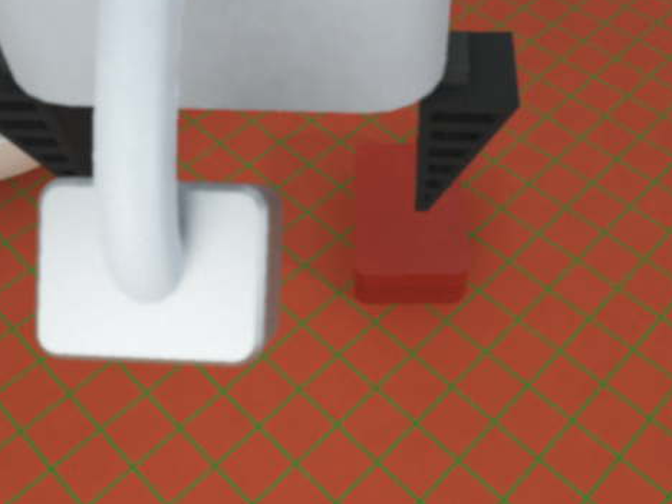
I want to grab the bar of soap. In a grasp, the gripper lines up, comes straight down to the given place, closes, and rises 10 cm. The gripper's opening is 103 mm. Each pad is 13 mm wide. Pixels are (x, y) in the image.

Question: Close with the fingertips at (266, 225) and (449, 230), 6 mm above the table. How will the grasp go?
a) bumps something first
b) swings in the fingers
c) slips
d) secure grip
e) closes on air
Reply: a
